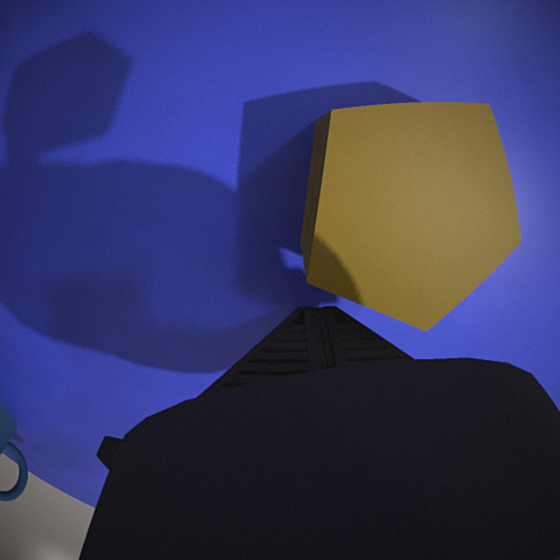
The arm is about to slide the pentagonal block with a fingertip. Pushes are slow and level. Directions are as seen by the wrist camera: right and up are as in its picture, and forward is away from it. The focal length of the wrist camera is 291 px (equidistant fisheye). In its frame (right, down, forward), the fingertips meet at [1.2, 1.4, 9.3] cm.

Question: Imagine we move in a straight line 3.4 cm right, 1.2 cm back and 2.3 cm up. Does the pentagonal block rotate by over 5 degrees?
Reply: Yes
